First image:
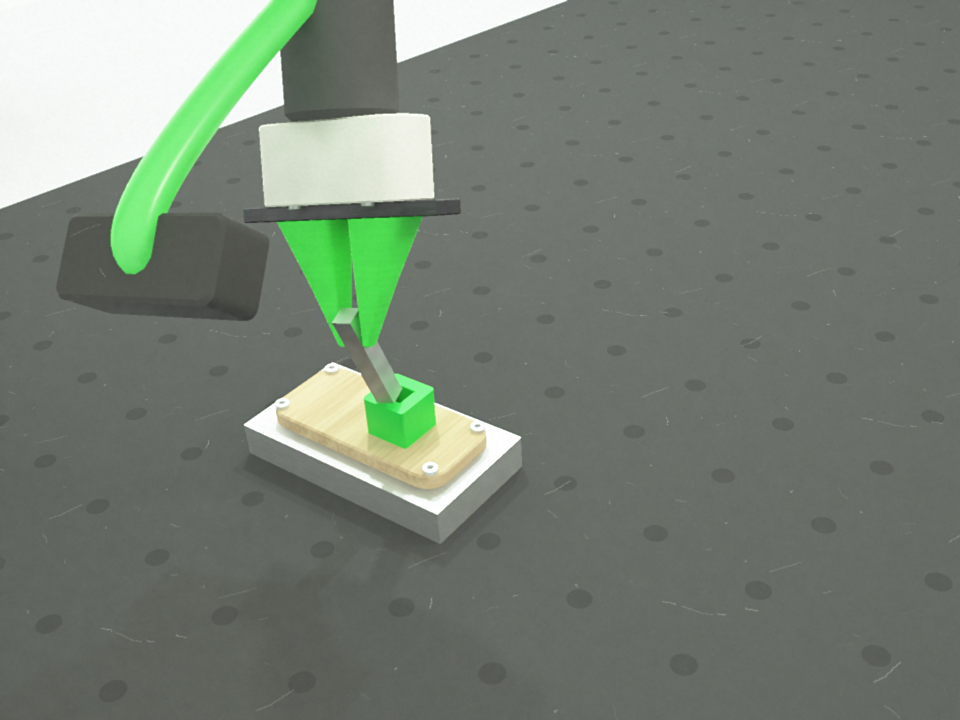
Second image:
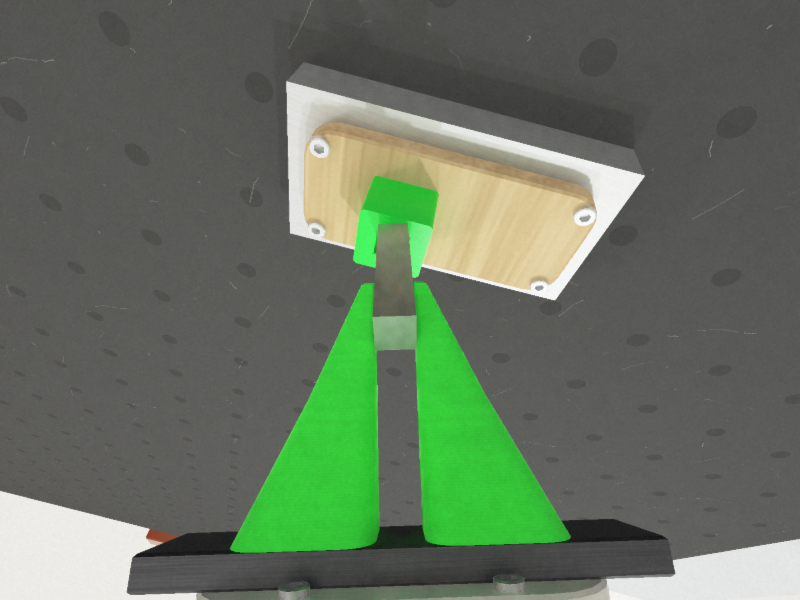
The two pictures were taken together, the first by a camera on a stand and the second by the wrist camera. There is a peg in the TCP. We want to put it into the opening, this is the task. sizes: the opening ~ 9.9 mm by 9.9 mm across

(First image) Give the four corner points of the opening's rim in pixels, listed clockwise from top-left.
(381, 395), (396, 384), (414, 391), (399, 402)

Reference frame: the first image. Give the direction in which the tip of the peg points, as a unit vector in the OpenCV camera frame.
[0.32, 0.70, 0.64]

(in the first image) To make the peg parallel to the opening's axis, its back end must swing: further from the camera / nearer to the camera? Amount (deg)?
further, 6 degrees

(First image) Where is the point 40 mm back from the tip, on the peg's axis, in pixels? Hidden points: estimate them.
(351, 326)

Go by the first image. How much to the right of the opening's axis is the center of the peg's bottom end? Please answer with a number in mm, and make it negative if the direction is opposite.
-3.8

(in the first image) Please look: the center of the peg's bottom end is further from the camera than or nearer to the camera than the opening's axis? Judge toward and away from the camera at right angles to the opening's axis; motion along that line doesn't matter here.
nearer

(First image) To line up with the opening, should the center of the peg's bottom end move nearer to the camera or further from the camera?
further

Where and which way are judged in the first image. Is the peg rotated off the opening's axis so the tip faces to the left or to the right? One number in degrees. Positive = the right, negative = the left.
17

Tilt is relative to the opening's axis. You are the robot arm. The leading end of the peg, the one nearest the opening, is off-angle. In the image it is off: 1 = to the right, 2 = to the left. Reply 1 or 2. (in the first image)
1

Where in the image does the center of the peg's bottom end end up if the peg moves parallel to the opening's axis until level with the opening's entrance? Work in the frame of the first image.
(389, 399)

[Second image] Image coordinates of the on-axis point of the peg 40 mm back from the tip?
(394, 316)

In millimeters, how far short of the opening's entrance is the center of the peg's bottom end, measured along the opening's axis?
2.0 mm

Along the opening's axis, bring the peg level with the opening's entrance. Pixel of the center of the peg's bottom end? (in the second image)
(394, 233)

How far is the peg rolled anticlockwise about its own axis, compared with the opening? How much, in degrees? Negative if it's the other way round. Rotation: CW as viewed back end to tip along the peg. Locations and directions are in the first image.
13

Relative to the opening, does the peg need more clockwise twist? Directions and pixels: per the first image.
Yes.

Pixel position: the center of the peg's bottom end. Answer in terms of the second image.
(393, 237)

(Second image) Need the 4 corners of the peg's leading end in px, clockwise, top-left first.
(377, 224), (407, 223), (408, 250), (379, 250)

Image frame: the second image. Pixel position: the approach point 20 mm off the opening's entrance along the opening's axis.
(377, 292)

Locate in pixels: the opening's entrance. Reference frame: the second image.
(390, 245)

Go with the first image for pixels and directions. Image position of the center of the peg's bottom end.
(389, 395)

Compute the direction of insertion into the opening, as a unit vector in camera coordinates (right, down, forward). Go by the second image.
[0.16, -0.73, 0.66]

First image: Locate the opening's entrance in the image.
(398, 393)
